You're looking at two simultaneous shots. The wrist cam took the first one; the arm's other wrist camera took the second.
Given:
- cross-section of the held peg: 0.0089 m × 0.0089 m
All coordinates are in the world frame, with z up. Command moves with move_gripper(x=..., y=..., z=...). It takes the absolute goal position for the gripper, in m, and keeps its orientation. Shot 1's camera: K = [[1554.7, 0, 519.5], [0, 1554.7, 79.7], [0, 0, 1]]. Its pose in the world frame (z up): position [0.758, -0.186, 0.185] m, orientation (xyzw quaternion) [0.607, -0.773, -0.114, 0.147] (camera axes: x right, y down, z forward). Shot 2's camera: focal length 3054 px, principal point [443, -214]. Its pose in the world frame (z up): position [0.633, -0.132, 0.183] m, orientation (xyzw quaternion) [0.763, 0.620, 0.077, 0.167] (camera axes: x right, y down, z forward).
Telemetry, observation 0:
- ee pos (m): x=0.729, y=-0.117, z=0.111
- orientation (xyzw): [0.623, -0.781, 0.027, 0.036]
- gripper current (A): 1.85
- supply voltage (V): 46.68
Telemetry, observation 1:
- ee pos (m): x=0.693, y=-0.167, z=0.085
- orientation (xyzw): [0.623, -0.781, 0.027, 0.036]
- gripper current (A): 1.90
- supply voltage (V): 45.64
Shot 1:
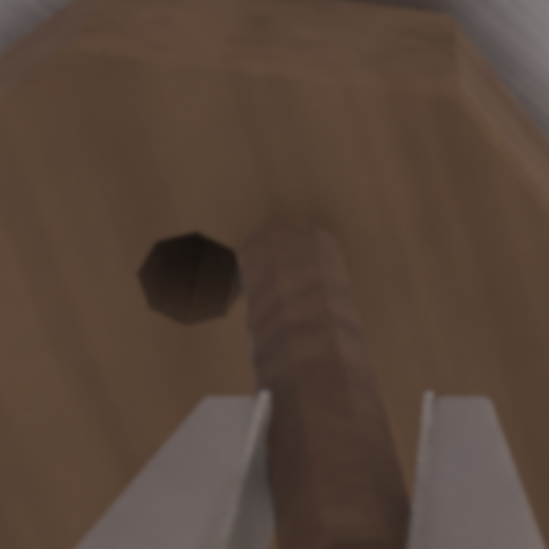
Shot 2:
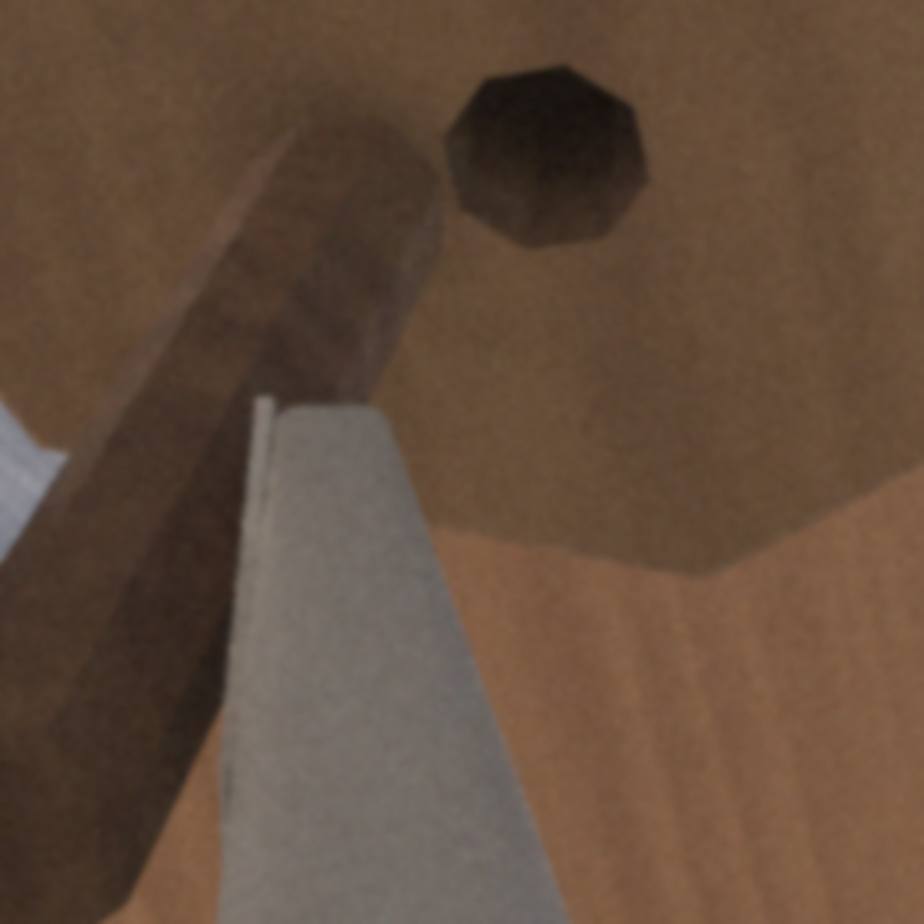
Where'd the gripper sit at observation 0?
x=0.729, y=-0.117, z=0.111
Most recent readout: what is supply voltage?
45.64 V
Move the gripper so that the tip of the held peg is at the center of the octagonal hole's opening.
move_gripper(x=0.693, y=-0.158, z=0.084)
